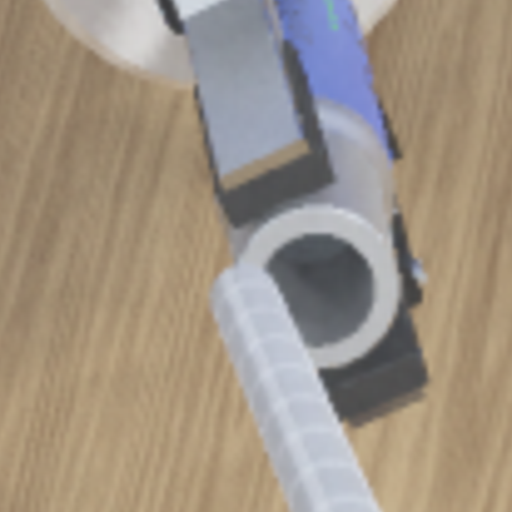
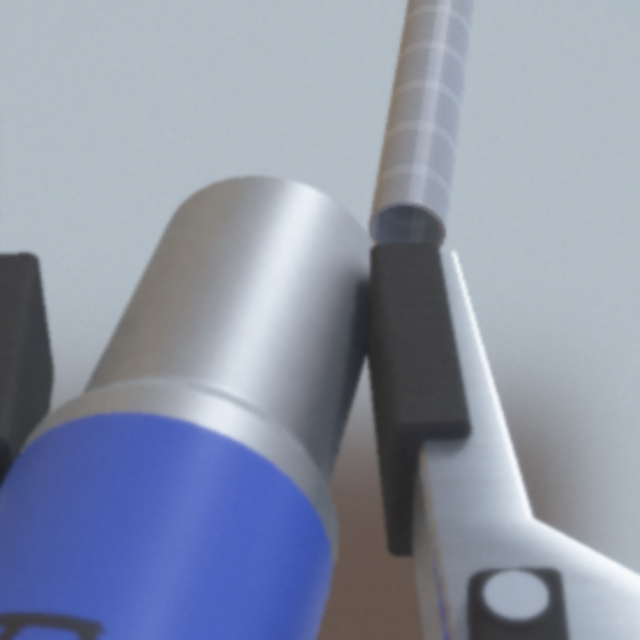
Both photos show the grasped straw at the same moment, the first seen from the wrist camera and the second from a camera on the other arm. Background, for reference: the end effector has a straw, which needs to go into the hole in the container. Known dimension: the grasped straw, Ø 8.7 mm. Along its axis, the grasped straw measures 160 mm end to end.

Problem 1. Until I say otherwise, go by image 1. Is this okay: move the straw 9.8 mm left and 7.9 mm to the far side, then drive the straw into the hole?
No. That move goes the wrong way. Tilt the straw's back end 8° left, pivoting on its tip. Shift the straw 9.8 mm right and 7.9 mm to the far side. Then guide it straight in.
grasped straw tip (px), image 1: (243, 297)
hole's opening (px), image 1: (317, 291)
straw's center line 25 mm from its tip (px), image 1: (280, 383)
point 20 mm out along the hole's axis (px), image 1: (325, 353)
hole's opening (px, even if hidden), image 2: (272, 271)
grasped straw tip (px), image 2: (406, 231)
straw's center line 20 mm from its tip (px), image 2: (423, 121)
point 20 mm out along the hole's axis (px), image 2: (313, 167)
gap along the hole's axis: 19.2 mm
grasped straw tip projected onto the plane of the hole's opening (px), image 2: (376, 335)
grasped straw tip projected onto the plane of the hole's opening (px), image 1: (240, 240)
